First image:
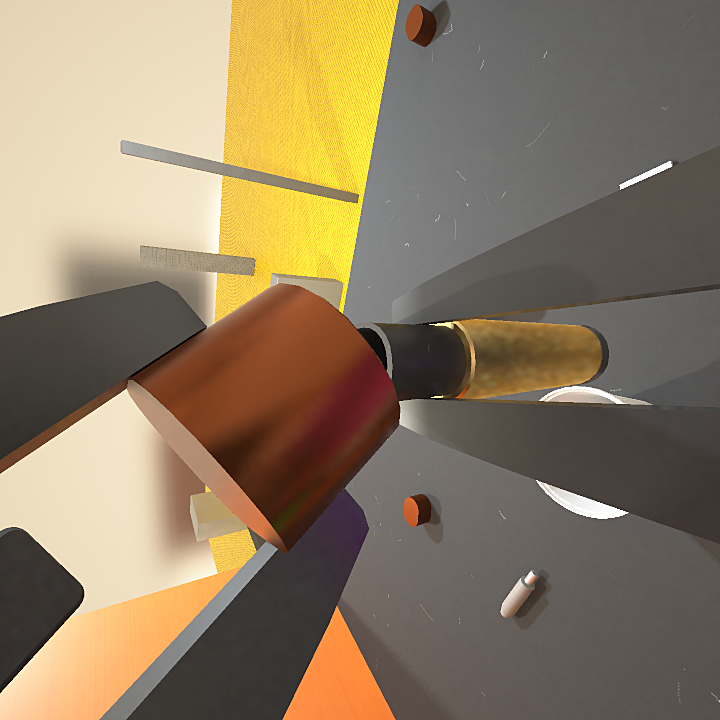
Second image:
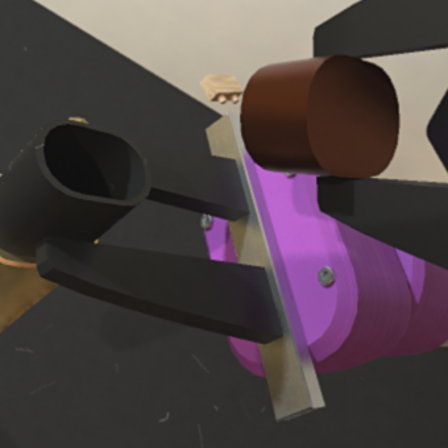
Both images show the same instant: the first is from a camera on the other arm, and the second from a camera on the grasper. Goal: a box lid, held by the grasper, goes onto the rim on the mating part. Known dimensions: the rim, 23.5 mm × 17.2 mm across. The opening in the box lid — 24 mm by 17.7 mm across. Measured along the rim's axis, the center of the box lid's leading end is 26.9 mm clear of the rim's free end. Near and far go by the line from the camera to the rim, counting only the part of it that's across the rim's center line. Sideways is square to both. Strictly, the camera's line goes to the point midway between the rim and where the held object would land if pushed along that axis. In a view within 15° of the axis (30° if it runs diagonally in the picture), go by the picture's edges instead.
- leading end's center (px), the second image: [290, 120]
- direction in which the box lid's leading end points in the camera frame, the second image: [-0.70, 0.01, 0.71]
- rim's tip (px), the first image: [354, 364]
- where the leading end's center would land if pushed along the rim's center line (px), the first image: [454, 363]
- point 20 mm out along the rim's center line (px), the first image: [268, 368]
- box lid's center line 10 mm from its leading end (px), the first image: [247, 425]
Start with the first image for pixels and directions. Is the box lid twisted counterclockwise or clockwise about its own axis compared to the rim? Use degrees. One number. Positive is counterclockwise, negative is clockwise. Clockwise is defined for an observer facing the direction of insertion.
9
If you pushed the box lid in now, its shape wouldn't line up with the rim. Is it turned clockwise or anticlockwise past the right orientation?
It's turned anticlockwise past it.
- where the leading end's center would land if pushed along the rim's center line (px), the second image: [205, 187]
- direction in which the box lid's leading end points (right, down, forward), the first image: [0.64, -0.59, 0.49]
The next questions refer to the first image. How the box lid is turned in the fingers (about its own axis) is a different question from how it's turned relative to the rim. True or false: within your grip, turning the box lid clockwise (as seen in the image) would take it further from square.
True
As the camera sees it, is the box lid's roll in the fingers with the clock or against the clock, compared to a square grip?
with the clock
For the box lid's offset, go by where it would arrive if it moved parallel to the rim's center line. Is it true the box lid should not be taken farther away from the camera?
No
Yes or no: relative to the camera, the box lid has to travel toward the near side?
No
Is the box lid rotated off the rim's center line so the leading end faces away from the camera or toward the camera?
toward
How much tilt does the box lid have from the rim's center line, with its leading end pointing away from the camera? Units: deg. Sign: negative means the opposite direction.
-2
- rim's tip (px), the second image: [98, 162]
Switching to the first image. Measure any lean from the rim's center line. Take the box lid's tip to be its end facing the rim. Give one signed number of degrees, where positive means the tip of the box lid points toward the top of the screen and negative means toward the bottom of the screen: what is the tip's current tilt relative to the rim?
34
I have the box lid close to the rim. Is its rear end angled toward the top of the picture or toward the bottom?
Bottom
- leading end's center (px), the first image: [312, 370]
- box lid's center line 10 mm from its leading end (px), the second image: [330, 118]
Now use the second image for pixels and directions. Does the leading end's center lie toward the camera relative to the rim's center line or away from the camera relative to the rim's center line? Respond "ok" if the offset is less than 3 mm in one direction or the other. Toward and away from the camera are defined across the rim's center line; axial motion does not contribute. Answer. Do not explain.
away
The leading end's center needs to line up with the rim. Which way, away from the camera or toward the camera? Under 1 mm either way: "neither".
toward
